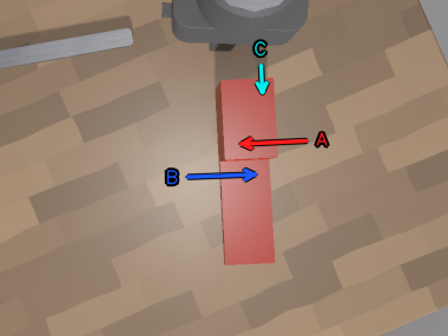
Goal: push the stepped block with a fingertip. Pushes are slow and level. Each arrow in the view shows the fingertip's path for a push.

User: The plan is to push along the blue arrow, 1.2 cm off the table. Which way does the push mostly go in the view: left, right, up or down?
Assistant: right

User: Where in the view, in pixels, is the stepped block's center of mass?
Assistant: [245, 143]

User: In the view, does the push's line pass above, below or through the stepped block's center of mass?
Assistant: Below it

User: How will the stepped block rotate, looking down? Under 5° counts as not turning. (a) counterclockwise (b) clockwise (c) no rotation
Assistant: a
